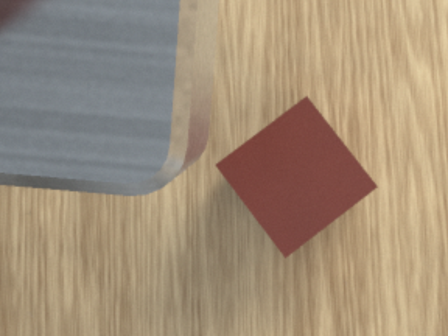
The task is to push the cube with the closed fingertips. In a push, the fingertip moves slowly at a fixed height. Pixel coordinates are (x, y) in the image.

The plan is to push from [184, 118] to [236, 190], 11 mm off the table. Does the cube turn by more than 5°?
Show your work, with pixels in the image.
In the image, it goes mostly down.
The center of mass is at [294, 180].
The push's line passes left of the center of mass.
Pushing down, left of the center of mass, turns it counterclockwise.
Answer: Yes
